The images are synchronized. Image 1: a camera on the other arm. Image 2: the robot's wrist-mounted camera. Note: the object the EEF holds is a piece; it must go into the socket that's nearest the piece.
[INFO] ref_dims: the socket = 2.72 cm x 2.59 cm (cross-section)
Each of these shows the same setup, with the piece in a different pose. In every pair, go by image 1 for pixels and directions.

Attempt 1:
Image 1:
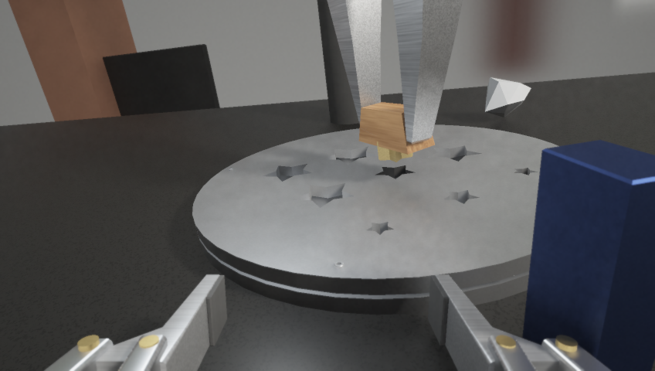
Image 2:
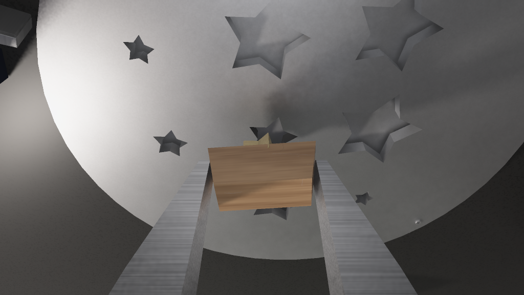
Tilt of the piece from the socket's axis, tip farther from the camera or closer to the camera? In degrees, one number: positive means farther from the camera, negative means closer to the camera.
0

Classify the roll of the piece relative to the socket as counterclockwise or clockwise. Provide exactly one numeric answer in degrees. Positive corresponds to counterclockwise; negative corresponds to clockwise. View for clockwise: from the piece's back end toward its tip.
0
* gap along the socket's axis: 12.0 mm

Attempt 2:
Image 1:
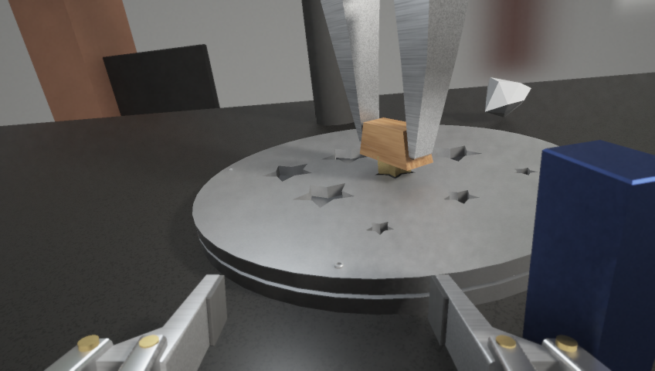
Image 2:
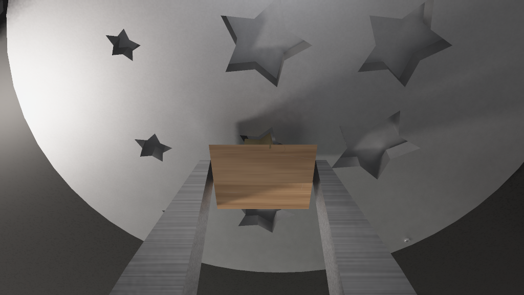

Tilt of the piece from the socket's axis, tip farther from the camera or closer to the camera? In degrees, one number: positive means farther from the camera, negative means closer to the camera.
0

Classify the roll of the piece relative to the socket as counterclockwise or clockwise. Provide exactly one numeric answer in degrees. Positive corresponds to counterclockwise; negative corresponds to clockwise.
0
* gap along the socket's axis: 0.1 mm

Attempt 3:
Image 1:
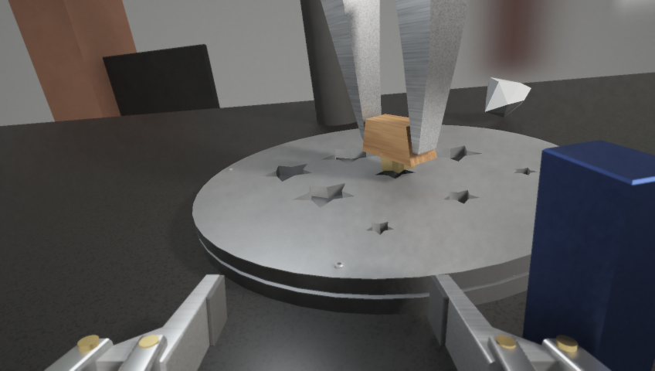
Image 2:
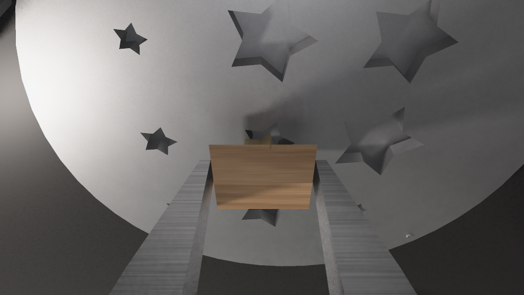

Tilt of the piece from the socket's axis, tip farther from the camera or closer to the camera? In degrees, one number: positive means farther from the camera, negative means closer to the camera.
0

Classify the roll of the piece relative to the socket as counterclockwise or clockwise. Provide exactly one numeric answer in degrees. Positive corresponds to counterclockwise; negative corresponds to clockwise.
0
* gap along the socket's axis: 2.9 mm
